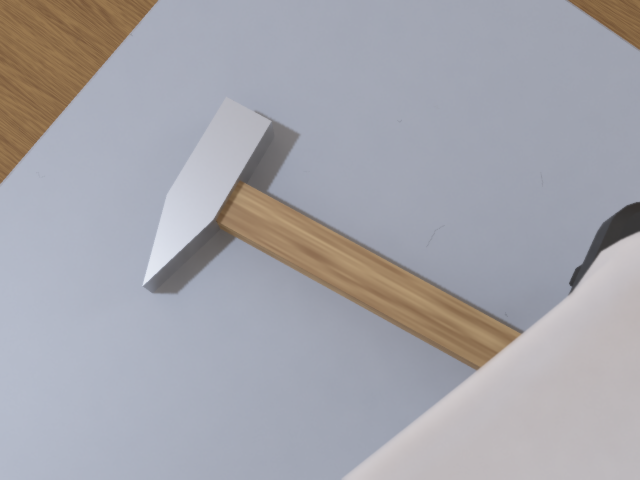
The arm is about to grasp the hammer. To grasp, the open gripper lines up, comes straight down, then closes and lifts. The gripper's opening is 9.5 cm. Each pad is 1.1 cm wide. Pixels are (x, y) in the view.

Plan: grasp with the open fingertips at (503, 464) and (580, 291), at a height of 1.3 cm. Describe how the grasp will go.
It swings in the fingers, since they grip too far from its center of mass.
